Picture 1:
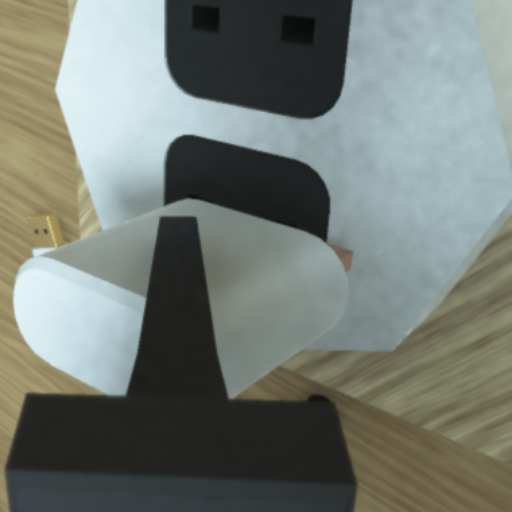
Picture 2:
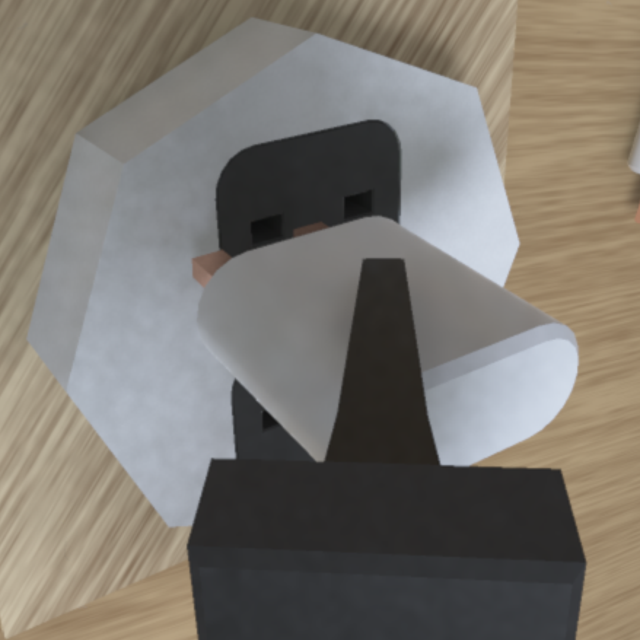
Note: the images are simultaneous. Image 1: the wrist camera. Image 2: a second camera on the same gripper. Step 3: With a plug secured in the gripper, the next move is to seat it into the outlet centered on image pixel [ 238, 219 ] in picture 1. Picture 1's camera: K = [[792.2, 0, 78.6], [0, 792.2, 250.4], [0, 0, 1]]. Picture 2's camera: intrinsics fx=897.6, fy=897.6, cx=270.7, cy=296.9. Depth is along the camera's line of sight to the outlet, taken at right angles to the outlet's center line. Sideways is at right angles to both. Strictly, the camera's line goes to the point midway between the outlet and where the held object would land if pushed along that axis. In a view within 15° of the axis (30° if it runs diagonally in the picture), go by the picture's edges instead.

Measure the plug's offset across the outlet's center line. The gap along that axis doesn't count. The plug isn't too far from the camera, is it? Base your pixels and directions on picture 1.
No, it isn't.

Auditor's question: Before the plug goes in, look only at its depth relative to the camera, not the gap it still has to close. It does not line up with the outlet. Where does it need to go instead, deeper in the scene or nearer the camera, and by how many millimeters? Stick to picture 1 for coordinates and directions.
Deeper in the scene, 12 mm

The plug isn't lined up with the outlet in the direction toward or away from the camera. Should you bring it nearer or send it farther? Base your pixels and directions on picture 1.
Farther

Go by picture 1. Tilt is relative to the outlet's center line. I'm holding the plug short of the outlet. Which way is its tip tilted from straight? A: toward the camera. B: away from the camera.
B

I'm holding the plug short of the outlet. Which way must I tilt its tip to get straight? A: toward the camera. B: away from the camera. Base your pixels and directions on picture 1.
A

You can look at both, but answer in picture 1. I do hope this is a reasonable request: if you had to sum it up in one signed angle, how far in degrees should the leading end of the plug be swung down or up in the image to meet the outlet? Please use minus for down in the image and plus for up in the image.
+4°

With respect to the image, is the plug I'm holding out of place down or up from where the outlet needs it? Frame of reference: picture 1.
down
